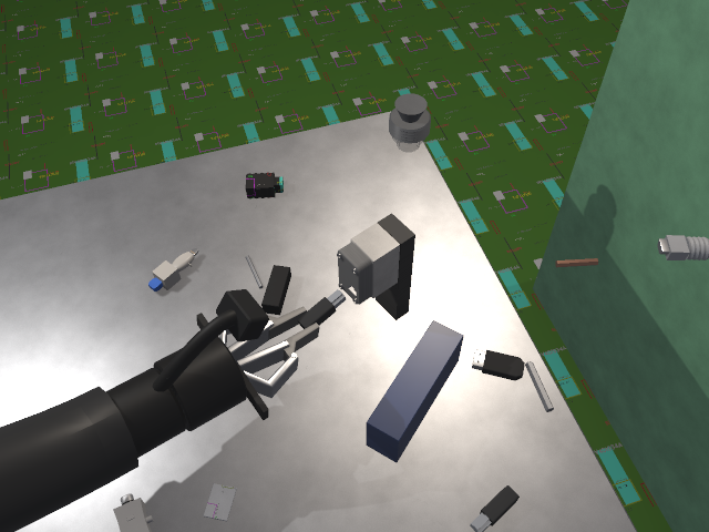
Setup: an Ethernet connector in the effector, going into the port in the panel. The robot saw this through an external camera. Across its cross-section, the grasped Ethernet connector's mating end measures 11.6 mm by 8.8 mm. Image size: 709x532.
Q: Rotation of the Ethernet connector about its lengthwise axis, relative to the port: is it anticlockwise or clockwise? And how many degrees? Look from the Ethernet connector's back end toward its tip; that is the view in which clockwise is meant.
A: Can't tell exactly from this view: somewhere between 19° clockwise and 25° anticlockwise. I'd look again from closer, or from another side.
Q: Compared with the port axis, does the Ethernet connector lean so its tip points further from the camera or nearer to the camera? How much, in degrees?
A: 7° nearer
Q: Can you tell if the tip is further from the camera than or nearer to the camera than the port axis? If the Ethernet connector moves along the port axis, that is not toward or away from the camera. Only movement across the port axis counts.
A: further
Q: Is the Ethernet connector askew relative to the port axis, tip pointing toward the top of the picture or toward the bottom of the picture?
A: up
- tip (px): [341, 294]
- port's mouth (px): [352, 290]
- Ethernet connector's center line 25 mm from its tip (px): [322, 310]
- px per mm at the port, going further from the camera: 0.4
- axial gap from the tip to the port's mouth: 6.4 mm
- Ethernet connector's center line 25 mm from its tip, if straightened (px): [321, 307]
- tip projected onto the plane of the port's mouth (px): [347, 291]
